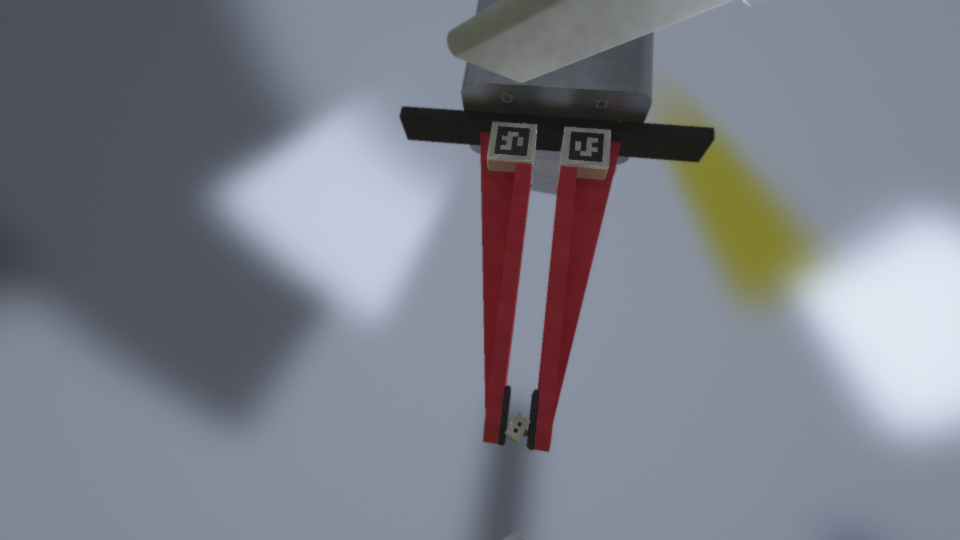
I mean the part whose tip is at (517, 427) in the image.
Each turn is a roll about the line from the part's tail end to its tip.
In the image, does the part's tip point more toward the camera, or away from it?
Toward

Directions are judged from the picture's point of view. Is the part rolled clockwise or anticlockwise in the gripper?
Clockwise
